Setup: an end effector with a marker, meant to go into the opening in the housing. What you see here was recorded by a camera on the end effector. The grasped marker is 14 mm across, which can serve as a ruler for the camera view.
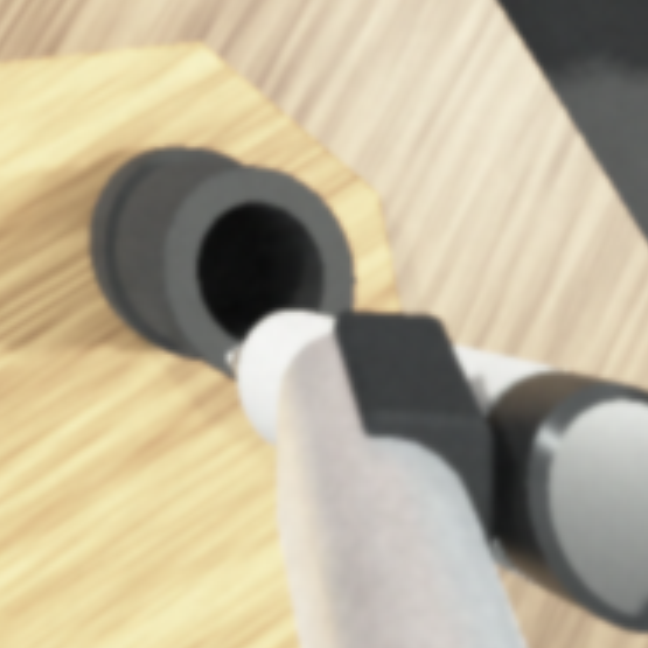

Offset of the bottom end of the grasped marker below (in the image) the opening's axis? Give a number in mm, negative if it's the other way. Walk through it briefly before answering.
Leading end at (233, 357), opening at (260, 273)
Gap along the axis ≈ 21.0 mm
Pushed straight in, it lands at (199, 337)
Its miss has a component of 63.7 px toward the bottom of the picture
Scale that way ≈ 7.96 px/mm
Offset = 63.7 / 7.96 = 8.0 mm
=> 8.0
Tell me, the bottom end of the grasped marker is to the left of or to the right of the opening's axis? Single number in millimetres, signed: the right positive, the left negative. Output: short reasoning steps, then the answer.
Leading end at (233, 357), opening at (260, 273)
Gap along the axis ≈ 21.0 mm
Pushed straight in, it lands at (199, 337)
Its miss has a component of 65.0 px to the left
Scale that way ≈ 6.89 px/mm
Offset = 65.0 / 6.89 = 9.4 mm
=> -9.4
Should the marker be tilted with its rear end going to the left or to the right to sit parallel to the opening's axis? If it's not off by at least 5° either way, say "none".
none
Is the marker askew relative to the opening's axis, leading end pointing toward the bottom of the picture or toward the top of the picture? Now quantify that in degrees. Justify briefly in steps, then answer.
Leading end at (233, 357)
50 mm back along its center line: (350, 401)
If it were straight, that would be at (346, 425)
The difference has a component of 24.3 px toward the top of the picture
At about 11.59 px/mm, that's 24.3 / 11.59 = 2.1 mm
Its rear end leans asin(2.1 / 50) = 2° that way, so its leading end points toward the bottom of the picture
=> down, 2°
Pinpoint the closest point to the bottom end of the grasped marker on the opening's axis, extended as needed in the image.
(299, 287)
